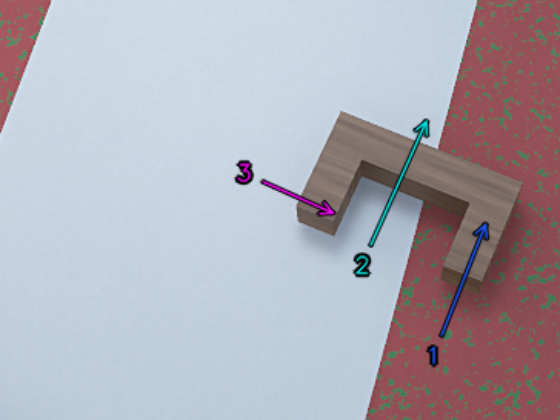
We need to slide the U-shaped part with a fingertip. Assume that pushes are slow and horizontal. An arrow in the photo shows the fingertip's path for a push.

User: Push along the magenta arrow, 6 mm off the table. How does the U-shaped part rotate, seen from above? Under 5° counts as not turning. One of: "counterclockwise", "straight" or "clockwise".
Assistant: counterclockwise
